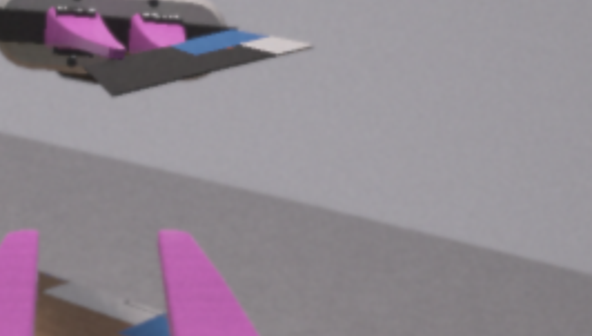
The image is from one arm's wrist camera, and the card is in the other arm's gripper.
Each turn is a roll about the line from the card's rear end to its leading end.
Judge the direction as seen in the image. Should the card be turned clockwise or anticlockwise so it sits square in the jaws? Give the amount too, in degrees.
Clockwise, 18.7°
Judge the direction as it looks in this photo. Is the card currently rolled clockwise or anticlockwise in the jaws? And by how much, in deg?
Anticlockwise, 18.7°
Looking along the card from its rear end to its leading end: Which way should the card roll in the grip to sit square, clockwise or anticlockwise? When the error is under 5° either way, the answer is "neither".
Anticlockwise
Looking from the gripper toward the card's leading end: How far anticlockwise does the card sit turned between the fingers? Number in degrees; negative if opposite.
-18.7
